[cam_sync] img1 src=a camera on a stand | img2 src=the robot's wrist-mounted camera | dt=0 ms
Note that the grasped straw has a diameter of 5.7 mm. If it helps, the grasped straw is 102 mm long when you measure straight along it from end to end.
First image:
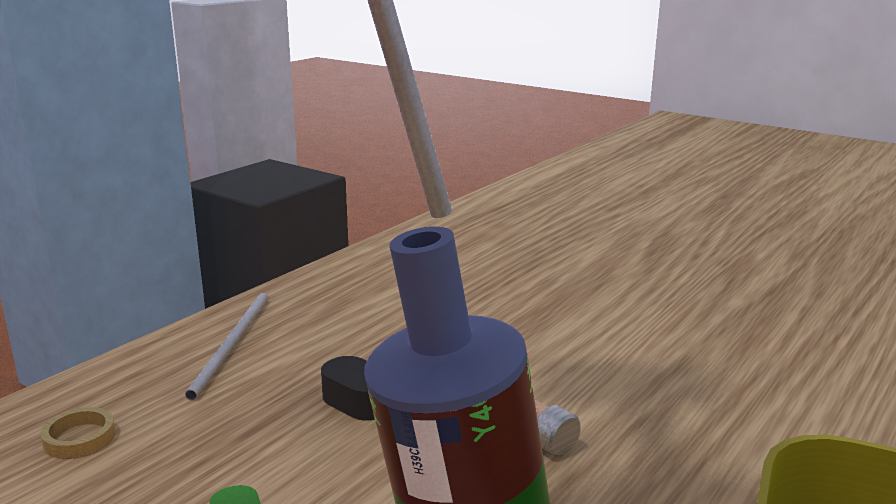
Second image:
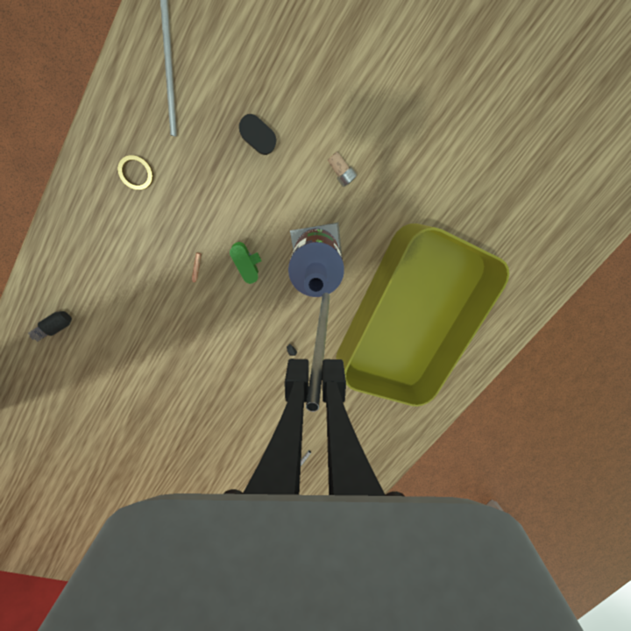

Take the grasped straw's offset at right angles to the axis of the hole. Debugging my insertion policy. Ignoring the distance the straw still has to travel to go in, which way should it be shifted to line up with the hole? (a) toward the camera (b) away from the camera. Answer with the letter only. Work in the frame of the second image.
a

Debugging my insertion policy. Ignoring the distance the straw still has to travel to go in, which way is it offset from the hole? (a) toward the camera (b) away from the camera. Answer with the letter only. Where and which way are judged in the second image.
b

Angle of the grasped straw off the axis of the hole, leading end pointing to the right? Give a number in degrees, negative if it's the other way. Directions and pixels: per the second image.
5

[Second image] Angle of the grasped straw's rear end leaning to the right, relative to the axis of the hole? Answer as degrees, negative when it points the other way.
-5

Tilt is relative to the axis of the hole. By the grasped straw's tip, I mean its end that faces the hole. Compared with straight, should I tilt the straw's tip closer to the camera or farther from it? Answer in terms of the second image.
Farther from the camera.

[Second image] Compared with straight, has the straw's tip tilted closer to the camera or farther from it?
Closer to the camera.
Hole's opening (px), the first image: [421, 239]
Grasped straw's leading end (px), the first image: [441, 212]
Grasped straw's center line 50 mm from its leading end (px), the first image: [386, 23]
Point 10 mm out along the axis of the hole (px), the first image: [414, 205]
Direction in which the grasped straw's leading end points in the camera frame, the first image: [0.25, 0.84, 0.48]
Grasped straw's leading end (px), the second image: [326, 296]
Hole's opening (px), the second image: [316, 284]
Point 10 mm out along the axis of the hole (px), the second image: [315, 289]
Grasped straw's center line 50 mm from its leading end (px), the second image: [321, 336]
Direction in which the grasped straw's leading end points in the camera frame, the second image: [0.09, -0.51, 0.86]
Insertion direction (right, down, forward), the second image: [0.01, -0.41, 0.91]
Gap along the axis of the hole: 8.8 mm
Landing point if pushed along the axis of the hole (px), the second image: [325, 292]
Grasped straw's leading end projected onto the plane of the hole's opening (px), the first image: [447, 243]

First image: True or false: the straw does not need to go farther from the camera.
False

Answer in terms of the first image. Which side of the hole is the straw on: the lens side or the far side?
the lens side
